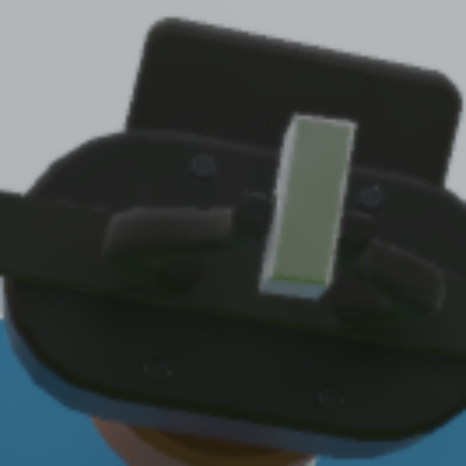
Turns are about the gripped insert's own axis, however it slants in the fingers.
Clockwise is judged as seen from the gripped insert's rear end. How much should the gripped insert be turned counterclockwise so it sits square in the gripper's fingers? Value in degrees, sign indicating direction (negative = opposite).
3

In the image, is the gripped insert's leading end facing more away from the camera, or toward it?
Toward
